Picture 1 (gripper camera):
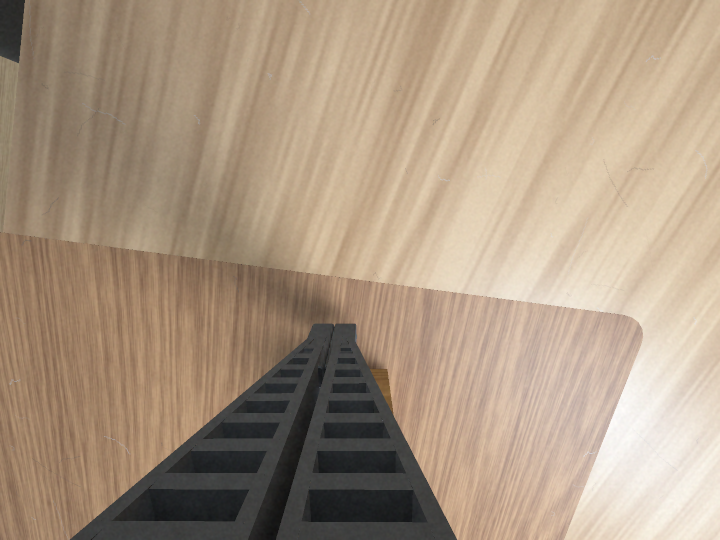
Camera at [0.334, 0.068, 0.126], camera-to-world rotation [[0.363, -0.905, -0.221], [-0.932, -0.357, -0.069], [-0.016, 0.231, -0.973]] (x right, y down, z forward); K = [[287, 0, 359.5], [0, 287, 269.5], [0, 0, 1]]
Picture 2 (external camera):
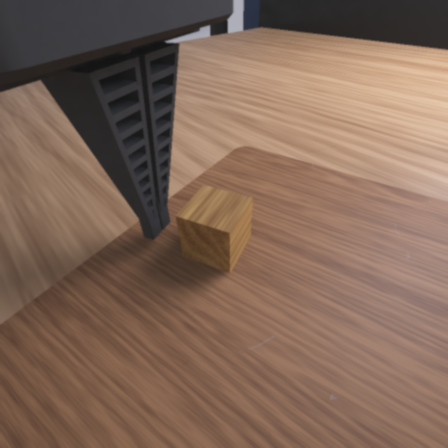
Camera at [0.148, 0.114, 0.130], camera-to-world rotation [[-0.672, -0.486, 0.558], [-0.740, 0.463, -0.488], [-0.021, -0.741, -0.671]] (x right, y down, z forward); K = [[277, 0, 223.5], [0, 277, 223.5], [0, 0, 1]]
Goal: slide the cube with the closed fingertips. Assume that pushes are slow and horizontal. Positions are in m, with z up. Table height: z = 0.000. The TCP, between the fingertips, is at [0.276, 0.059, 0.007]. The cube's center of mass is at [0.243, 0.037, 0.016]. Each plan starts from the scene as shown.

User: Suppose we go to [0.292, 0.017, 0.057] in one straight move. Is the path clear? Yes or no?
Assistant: Yes

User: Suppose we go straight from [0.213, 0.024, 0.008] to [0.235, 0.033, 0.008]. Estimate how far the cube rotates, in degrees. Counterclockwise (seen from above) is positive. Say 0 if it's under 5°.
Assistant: 0

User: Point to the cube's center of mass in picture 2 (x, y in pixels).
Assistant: [216, 227]

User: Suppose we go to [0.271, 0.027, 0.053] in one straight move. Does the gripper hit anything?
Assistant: No.

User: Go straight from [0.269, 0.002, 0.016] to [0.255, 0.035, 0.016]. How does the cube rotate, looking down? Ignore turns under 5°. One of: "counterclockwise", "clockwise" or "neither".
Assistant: counterclockwise

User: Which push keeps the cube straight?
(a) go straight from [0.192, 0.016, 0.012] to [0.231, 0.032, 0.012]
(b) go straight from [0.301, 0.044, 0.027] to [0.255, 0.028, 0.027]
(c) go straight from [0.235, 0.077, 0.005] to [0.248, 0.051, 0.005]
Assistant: (a)

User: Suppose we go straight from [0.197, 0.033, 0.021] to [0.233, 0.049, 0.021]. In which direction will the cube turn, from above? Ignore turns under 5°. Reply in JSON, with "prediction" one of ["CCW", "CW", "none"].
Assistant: {"prediction": "CW"}

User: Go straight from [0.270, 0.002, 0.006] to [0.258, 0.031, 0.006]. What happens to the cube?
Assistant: It slides, and turns counterclockwise by about 20° (seen from above).

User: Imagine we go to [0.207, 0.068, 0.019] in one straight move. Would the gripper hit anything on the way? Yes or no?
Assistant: Yes

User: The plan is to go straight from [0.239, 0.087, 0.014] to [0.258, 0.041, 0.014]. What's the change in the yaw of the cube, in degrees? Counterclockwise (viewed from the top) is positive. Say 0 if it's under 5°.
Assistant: -52
